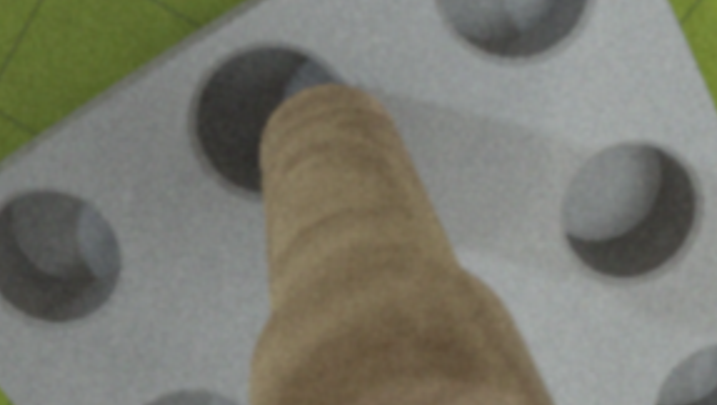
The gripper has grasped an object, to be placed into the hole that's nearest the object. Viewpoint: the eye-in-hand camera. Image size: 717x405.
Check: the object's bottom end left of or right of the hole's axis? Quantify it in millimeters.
13 mm right
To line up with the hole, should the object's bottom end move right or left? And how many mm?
13 mm left
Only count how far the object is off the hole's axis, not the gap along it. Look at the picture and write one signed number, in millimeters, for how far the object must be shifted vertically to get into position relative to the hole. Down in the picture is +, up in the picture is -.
-5 mm
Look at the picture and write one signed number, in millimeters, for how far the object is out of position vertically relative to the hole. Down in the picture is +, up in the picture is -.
+5 mm
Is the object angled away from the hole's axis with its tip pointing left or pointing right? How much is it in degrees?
3° left
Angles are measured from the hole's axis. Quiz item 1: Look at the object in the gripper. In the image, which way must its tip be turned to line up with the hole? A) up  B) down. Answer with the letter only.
B
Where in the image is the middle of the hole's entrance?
(271, 124)
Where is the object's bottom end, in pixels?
(330, 148)
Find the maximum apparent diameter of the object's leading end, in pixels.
120
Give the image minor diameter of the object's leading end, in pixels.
112
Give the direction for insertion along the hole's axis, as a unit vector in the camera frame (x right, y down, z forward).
[-0.02, -0.41, 0.91]
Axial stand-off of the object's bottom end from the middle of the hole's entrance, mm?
Unclear from nearly end-on: roughly 0 to 11 mm. A side view would help.
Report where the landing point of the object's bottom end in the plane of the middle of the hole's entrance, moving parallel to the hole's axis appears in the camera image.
(329, 146)
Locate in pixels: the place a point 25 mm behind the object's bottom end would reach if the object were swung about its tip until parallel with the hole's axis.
(334, 182)
